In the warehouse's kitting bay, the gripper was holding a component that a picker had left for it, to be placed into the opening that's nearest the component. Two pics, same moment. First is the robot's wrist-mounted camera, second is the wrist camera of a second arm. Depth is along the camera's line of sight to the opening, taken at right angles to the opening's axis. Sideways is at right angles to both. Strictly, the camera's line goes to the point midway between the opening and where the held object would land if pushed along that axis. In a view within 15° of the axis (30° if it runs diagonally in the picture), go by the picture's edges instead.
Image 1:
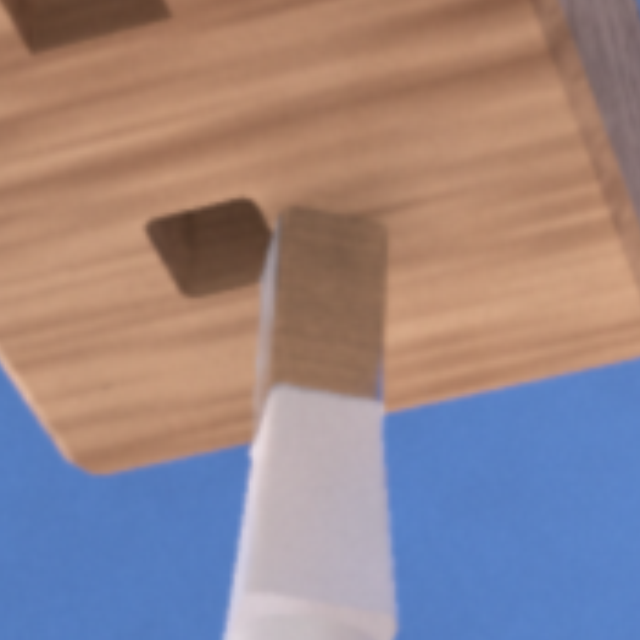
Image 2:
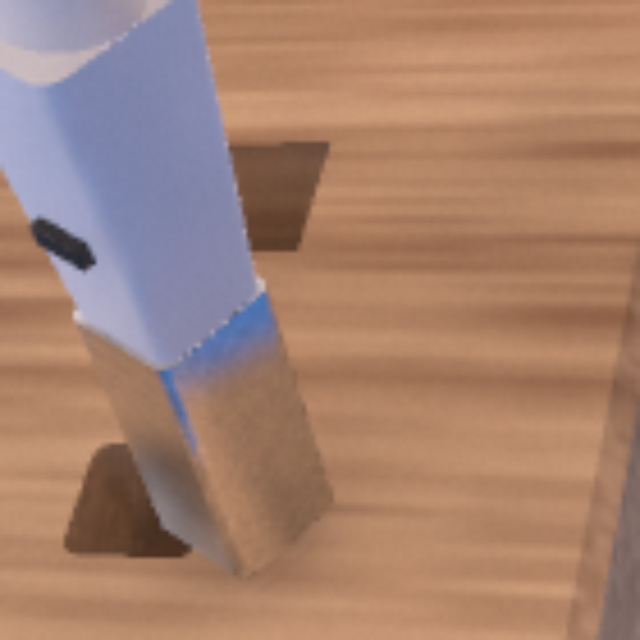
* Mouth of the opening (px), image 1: x=217, y=248
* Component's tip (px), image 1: x=324, y=252
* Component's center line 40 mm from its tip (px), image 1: x=308, y=622
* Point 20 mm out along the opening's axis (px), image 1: x=210, y=433
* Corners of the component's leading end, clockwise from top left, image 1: x=283, y=203, x=388, y=223, x=364, y=299, x=262, y=280
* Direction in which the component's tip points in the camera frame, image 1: [0.02, -0.83, 0.56]
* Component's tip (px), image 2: x=249, y=513
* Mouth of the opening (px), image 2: x=143, y=499
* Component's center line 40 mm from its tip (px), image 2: x=71, y=38
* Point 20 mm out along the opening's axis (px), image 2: x=49, y=309
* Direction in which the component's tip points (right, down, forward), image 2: [0.17, 0.61, 0.78]
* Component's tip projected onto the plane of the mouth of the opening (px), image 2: x=254, y=525
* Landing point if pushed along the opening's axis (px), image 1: x=325, y=240
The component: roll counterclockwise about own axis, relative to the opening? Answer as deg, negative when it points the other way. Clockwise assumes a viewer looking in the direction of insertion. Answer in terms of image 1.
-32
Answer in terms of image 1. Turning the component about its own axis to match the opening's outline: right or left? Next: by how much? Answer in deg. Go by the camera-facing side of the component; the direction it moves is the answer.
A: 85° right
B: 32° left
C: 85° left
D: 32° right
B
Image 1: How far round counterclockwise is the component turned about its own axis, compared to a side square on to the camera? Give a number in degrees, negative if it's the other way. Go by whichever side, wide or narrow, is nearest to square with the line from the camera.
-11
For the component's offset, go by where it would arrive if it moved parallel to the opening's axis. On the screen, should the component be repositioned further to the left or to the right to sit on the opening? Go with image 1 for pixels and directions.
It should be repositioned further to the left.
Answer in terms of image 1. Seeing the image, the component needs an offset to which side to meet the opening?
The left
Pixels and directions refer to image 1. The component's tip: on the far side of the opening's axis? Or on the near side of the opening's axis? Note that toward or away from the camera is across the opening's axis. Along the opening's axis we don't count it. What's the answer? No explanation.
Near side
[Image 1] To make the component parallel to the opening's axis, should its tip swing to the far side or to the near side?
Near side
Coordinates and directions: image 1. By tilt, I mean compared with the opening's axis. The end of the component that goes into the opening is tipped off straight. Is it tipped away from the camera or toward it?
away
